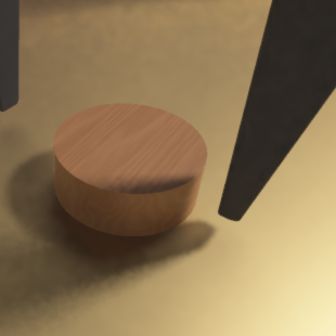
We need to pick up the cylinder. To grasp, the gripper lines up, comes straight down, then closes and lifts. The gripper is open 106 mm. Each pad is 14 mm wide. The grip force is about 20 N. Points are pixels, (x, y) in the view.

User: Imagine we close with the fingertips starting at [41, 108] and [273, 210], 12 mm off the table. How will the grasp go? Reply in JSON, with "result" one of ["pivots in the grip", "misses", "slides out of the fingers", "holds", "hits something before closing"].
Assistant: {"result": "holds"}
